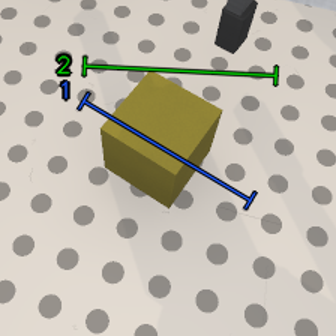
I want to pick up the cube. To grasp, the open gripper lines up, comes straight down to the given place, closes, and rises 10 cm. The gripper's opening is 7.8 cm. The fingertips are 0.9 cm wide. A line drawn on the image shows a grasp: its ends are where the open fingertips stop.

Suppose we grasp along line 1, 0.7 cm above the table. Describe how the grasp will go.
It's held firmly, and lifts cleanly.
